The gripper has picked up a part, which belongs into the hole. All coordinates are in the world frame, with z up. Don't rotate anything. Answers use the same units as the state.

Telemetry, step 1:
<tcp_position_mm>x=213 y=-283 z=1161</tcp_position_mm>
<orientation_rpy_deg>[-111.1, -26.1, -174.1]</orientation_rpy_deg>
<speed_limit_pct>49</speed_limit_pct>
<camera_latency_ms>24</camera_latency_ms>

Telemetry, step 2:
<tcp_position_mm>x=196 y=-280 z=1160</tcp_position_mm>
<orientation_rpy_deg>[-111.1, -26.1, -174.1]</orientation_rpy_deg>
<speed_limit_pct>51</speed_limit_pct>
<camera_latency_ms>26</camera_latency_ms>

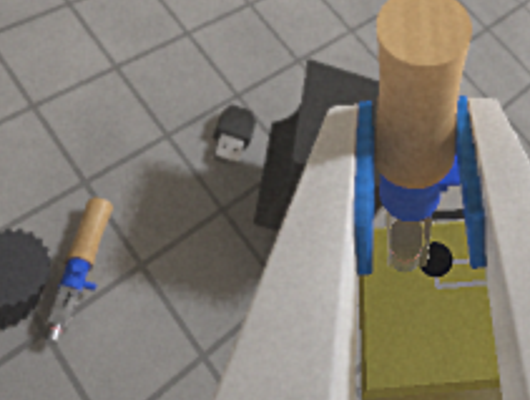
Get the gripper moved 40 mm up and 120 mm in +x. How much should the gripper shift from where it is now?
x=120 y=0 z=40
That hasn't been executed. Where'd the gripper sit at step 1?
x=213 y=-283 z=1161
